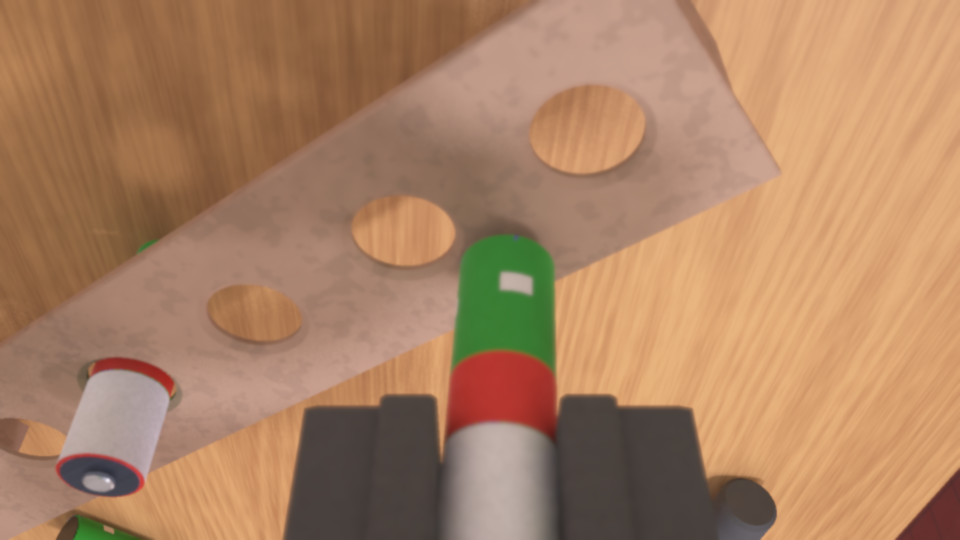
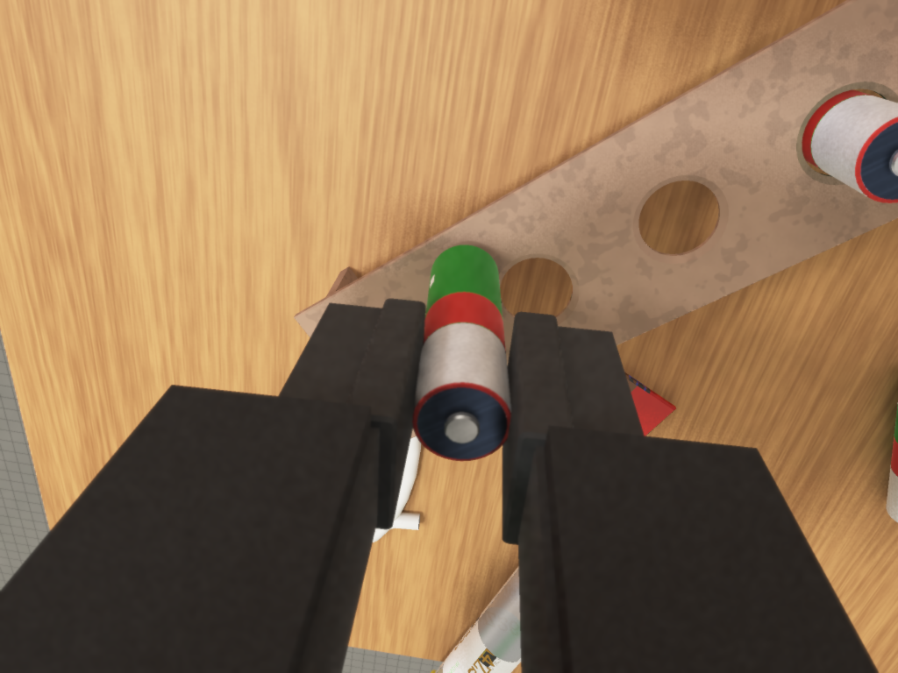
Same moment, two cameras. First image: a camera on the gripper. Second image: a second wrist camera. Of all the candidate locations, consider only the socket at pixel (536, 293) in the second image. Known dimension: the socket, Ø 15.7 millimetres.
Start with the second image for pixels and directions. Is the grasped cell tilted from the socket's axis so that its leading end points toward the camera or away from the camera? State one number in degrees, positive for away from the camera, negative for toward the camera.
-1
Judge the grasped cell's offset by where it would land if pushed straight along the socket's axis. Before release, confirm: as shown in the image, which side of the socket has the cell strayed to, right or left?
Left
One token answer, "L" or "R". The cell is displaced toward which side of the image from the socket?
L
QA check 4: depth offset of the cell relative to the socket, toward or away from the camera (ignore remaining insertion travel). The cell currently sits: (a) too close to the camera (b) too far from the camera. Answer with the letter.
a
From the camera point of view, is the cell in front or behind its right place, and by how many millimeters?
In front, 5.2 mm
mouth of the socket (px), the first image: [402, 239]
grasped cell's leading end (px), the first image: [507, 267]
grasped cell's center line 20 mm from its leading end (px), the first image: [503, 372]
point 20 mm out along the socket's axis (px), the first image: [393, 344]
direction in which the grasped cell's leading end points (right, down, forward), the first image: [0.05, -0.71, 0.70]
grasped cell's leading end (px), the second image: [464, 275]
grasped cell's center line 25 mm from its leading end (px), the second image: [463, 336]
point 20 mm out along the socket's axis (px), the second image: [540, 338]
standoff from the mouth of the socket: 2.5 mm
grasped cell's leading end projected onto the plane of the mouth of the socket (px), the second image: [465, 271]
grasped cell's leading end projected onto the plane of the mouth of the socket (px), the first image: [507, 255]
